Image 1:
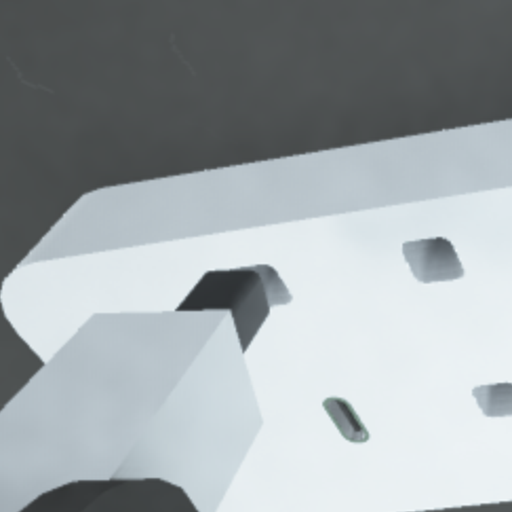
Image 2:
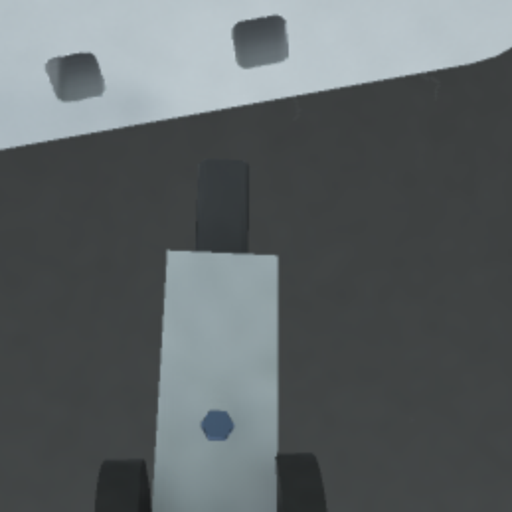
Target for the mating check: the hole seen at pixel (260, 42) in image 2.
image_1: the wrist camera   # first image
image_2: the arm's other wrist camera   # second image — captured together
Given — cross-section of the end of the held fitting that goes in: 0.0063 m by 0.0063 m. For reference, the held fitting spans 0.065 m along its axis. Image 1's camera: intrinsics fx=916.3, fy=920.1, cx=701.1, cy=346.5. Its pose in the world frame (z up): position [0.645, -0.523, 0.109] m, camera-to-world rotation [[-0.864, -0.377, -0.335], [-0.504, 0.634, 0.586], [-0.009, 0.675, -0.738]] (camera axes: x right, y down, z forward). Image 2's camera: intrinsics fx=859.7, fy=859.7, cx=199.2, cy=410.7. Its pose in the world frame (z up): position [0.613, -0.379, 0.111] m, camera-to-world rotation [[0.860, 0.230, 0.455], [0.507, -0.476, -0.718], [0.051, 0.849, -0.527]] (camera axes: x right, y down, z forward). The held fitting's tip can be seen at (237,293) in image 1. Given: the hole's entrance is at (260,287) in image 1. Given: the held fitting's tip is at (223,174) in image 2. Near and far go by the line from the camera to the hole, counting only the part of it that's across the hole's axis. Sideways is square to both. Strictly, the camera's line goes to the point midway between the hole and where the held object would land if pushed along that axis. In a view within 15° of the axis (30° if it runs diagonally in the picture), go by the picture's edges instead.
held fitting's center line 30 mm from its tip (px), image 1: (114,465)
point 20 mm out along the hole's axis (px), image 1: (195,398)
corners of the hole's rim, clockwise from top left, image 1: (223,270), (271,263), (296,303), (249,310)
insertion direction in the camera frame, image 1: [0.01, -0.67, 0.74]
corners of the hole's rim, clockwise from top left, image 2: (230,24), (285,13), (290,60), (237,70)
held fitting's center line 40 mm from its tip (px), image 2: (213,482)
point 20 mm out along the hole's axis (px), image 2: (276,154)
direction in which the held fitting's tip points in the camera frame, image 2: [0.04, -0.93, 0.37]
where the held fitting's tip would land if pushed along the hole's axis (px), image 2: (217,106)
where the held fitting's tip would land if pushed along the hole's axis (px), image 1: (277,227)
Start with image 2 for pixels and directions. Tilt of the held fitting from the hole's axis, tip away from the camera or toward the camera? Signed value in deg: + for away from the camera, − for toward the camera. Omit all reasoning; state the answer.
-9
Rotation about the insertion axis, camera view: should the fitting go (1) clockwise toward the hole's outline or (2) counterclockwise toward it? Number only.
2
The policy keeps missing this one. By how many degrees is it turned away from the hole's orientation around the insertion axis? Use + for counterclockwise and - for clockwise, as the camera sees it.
-12°
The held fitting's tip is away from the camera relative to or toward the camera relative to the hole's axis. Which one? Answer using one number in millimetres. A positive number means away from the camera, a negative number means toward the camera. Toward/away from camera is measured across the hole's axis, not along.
8.5
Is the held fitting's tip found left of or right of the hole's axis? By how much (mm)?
left, 6.4 mm
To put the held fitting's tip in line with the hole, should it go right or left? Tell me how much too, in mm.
right, 6.4 mm
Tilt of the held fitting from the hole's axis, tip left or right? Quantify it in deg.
right, 6°
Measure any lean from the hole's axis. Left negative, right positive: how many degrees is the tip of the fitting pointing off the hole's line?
6°
